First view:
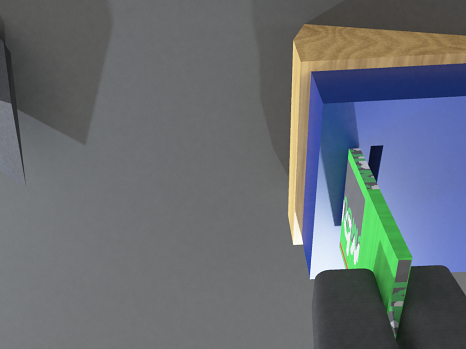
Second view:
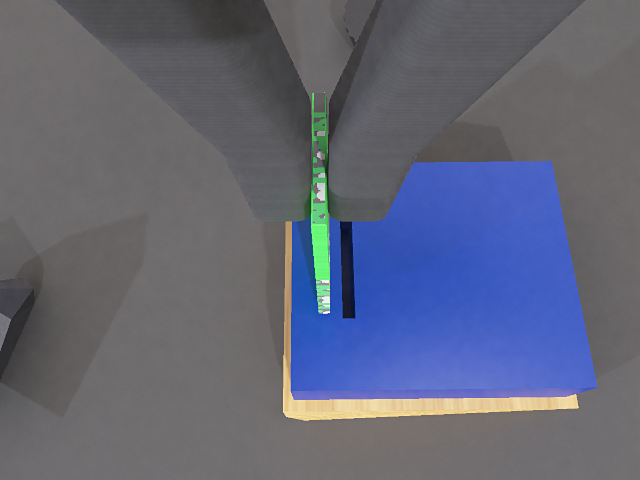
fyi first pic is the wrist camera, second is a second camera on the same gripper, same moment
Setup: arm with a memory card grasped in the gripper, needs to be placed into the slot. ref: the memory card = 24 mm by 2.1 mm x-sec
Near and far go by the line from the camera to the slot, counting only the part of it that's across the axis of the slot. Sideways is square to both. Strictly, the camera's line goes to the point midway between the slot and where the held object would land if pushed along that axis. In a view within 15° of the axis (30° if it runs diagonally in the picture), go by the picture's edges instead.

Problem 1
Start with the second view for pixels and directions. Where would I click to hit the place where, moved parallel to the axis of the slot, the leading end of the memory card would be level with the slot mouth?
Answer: (324, 258)
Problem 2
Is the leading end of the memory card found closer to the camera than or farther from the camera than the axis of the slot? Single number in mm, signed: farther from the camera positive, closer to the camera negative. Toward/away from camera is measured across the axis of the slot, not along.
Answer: -0.4
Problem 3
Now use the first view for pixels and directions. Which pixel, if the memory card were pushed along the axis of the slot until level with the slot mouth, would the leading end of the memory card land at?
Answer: (347, 195)
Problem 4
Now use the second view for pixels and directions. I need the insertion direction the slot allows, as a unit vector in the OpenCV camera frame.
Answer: [0.00, 0.39, 0.92]
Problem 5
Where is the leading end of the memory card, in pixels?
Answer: (324, 255)
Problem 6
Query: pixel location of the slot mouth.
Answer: (347, 258)
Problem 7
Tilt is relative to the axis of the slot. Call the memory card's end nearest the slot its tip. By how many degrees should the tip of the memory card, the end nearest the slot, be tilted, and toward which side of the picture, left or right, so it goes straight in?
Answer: 2° to the left
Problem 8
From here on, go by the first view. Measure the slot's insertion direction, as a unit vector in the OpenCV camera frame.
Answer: [-0.02, -0.60, 0.80]
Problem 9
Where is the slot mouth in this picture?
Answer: (369, 194)
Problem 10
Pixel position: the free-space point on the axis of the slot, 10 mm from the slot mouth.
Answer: (382, 228)
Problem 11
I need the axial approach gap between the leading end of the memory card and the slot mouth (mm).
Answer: 1.5
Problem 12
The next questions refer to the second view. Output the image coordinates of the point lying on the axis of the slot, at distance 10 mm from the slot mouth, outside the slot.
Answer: (349, 238)
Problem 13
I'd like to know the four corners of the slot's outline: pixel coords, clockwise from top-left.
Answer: (339, 203), (351, 203), (355, 318), (342, 318)
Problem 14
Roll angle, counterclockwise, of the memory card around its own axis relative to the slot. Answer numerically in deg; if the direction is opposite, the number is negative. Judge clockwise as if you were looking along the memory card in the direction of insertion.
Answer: -1
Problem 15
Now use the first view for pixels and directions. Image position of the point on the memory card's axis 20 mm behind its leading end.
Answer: (372, 266)
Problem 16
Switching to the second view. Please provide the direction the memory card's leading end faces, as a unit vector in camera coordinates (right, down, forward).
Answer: [0.03, 0.49, 0.87]
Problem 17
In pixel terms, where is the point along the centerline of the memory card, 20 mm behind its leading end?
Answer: (321, 199)
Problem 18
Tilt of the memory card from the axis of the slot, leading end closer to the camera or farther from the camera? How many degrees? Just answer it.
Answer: 6 degrees closer
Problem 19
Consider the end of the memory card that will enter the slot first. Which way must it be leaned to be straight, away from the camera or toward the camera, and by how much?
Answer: Away from the camera, 6°
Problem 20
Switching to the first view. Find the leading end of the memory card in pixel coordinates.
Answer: (348, 200)
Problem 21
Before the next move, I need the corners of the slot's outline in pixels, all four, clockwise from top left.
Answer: (370, 145), (383, 145), (367, 236), (356, 237)
